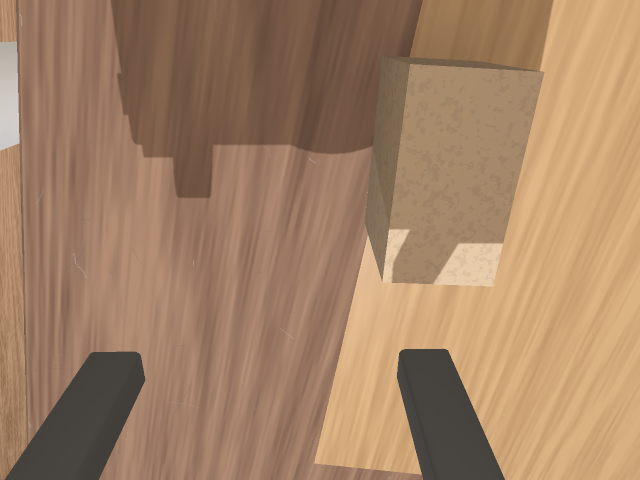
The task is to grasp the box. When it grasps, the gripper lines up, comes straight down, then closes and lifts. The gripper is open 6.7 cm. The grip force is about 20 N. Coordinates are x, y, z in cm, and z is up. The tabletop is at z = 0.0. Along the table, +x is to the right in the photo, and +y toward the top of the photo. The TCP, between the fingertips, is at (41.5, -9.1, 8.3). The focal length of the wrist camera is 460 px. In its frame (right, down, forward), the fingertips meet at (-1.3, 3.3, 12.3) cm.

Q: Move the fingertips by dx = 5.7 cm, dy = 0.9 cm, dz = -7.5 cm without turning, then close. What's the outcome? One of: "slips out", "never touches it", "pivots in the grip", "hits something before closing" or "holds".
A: holds

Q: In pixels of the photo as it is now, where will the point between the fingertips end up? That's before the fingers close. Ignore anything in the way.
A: (423, 223)

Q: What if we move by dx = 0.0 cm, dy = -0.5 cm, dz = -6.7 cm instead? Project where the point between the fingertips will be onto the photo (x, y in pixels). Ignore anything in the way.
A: (284, 264)

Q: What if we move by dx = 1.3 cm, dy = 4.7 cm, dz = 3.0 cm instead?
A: (325, 252)

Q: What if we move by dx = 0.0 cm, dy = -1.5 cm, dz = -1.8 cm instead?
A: (278, 362)

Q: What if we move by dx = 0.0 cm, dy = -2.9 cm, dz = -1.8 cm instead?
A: (279, 398)

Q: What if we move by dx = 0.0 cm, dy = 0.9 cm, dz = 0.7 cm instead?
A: (268, 351)

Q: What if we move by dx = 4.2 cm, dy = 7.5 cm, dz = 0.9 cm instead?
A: (479, 62)

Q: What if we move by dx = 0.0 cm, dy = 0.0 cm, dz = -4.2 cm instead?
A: (280, 284)

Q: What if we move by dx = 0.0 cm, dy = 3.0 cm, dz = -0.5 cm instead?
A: (268, 252)
